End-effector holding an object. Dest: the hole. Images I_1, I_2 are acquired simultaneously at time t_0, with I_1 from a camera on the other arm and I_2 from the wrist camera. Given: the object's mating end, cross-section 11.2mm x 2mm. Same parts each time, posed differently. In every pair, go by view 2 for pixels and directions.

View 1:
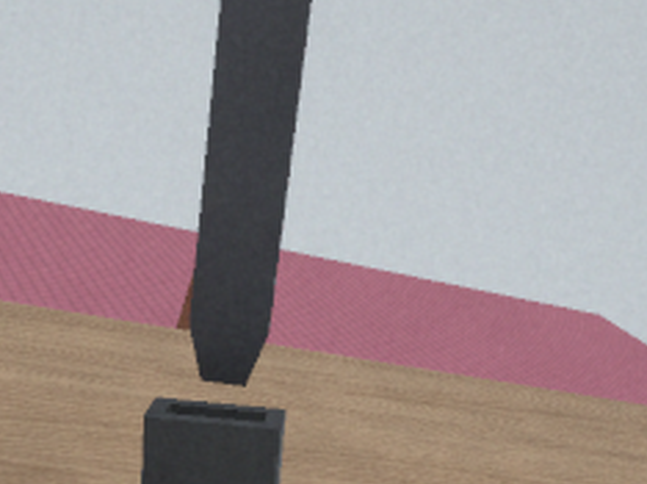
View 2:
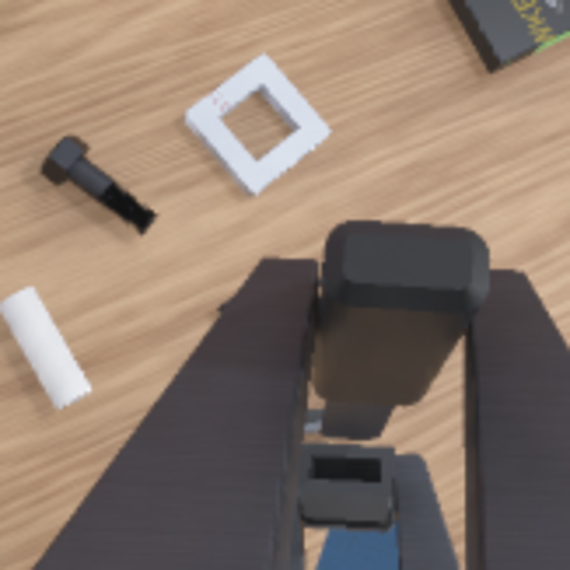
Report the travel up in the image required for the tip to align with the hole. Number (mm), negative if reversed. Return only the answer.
-5.7

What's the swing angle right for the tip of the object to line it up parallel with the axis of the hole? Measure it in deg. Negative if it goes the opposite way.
2.7

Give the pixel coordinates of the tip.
x=348, y=437

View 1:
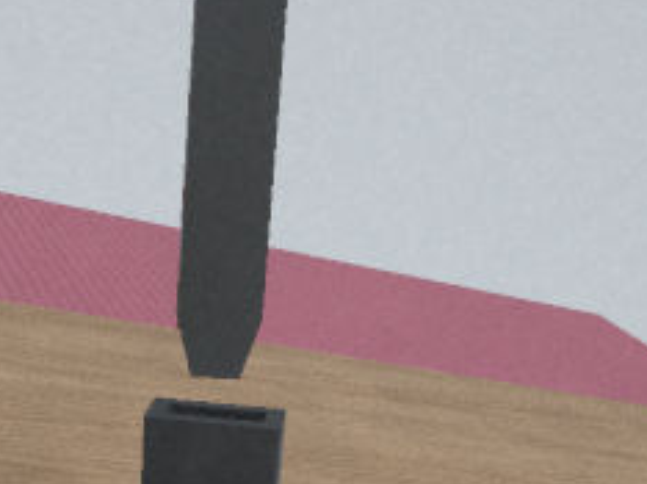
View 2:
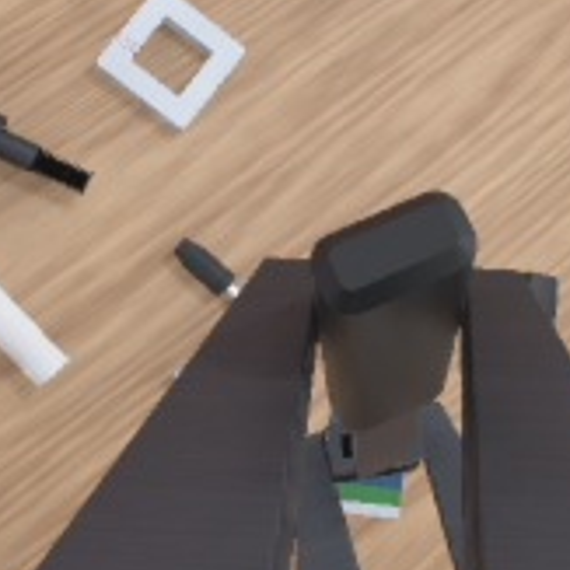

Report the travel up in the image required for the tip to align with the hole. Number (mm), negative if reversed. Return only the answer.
5.4

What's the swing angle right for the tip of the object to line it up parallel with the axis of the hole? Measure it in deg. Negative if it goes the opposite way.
-1.7

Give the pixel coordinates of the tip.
x=382, y=468

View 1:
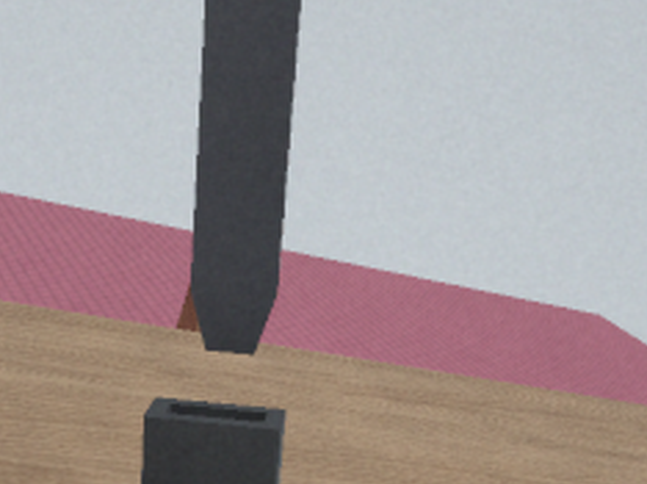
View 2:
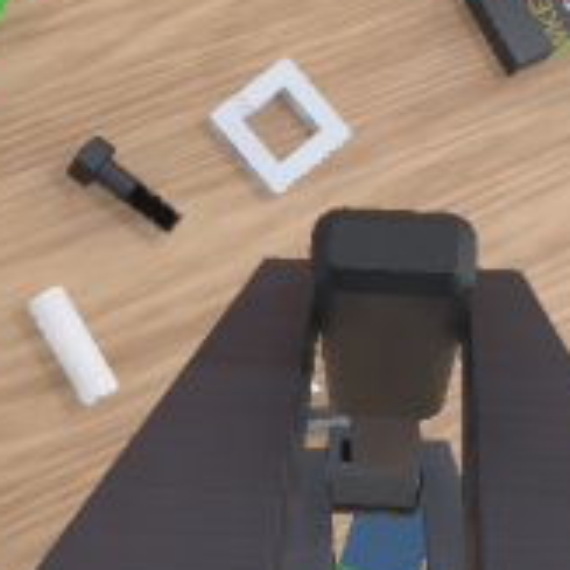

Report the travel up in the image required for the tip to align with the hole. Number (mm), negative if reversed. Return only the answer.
4.9

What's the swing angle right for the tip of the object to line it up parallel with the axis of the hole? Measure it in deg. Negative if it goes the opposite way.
0.0

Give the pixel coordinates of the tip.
x=382, y=468

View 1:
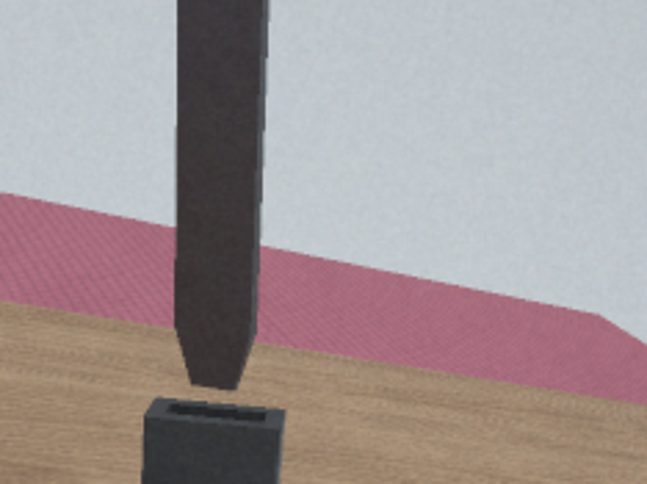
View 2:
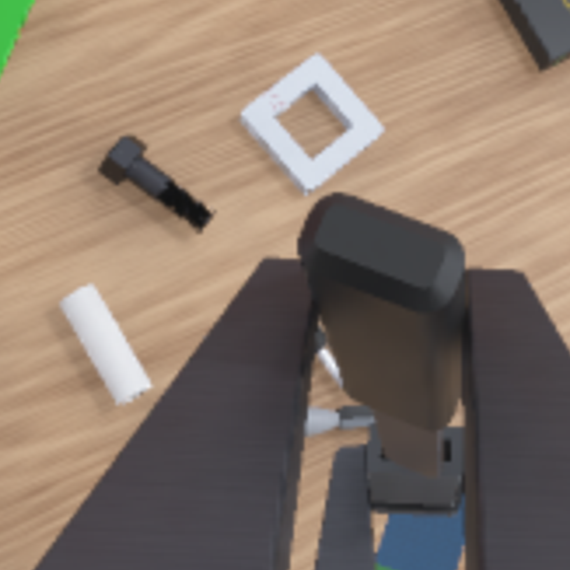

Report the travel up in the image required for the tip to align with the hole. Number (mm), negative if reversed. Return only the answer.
4.7

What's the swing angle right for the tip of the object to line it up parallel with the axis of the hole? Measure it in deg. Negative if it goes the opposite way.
-2.1

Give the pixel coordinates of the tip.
x=414, y=468

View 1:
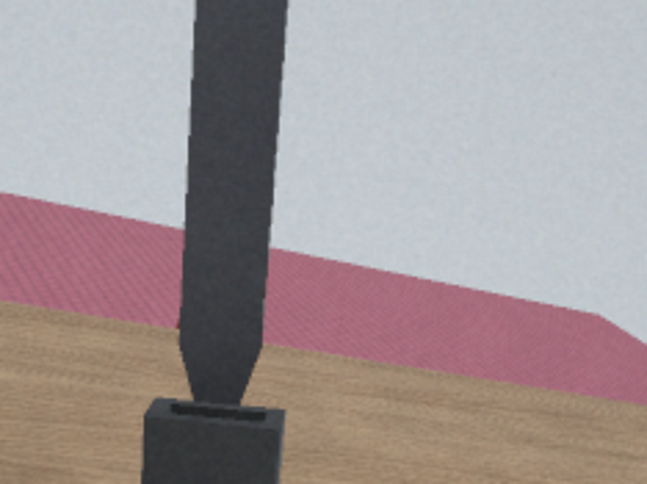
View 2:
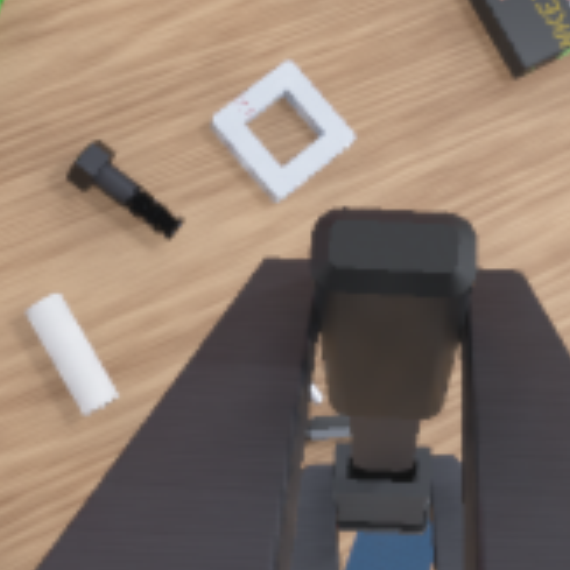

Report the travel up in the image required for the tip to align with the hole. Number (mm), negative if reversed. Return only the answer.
0.0

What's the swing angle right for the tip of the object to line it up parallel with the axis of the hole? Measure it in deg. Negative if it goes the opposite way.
0.0

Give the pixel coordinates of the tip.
x=382, y=468

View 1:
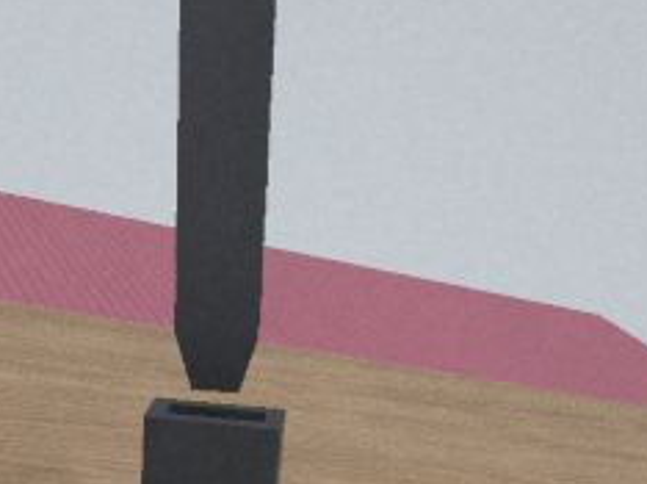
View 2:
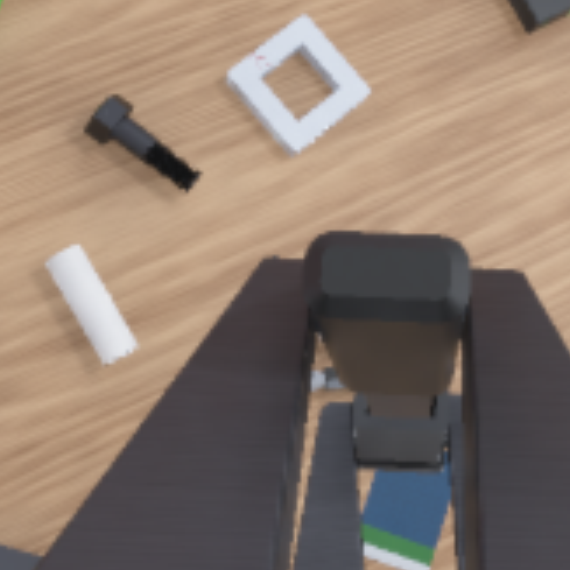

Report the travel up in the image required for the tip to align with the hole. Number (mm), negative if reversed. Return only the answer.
2.7

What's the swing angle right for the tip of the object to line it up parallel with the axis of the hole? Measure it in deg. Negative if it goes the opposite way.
-1.3

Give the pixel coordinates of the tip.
x=401, y=415
